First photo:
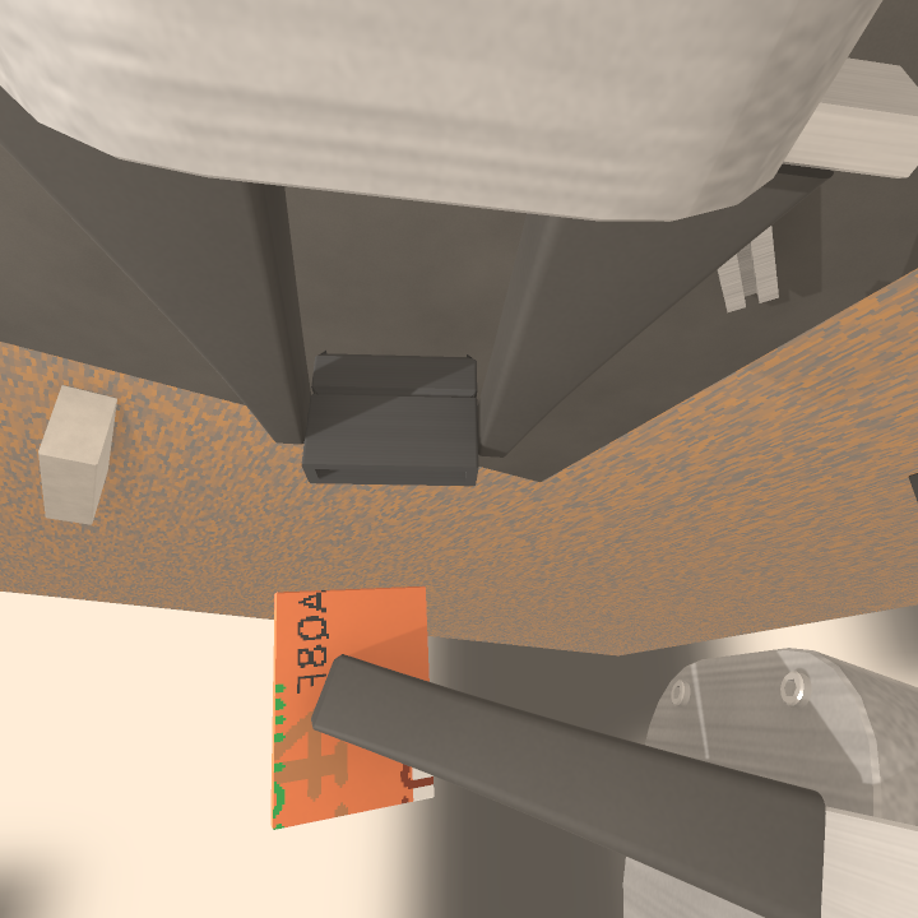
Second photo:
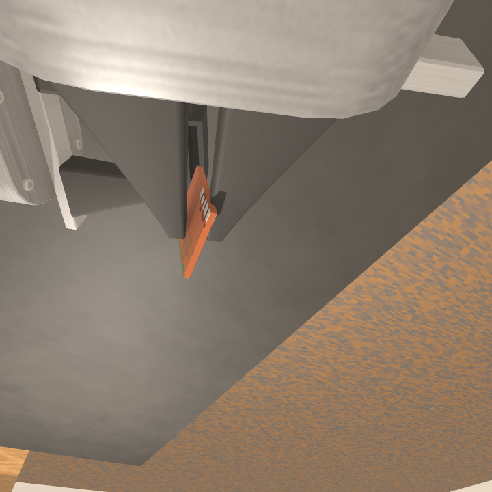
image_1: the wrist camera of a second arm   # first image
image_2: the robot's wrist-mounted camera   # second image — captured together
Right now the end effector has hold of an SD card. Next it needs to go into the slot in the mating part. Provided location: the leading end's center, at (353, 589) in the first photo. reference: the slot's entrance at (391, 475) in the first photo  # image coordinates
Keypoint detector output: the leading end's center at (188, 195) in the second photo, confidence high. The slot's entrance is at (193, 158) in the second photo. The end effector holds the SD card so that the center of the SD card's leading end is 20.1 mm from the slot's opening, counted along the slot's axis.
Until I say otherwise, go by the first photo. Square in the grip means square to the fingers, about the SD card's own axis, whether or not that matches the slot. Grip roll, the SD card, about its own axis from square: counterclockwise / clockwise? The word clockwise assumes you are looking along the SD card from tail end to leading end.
clockwise
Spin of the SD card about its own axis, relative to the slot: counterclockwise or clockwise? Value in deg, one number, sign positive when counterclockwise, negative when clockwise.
-22
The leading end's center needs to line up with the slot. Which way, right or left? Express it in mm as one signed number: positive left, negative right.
-5.1
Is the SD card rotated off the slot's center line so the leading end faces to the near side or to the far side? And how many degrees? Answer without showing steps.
near side, 12 degrees
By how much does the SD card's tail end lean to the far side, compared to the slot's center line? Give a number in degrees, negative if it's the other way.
+12
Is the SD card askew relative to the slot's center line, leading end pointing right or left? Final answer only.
left
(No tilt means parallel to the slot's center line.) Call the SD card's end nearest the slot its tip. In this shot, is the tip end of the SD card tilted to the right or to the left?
It's tilted to the left.
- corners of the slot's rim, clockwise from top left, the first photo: (314, 469), (466, 472), (465, 481), (318, 479)
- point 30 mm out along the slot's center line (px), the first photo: (382, 654)
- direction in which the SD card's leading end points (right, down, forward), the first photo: [-0.06, -0.97, 0.24]
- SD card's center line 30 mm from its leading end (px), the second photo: (198, 243)
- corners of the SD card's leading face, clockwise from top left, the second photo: (196, 165), (202, 167), (181, 223), (176, 222)
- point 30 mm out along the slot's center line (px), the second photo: (184, 198)
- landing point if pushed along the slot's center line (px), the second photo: (194, 170)
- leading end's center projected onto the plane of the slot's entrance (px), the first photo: (362, 475)
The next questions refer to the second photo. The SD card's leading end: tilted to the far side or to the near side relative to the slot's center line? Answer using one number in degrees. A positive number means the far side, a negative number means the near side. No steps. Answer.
+7
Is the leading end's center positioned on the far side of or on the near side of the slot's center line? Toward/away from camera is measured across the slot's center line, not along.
far side
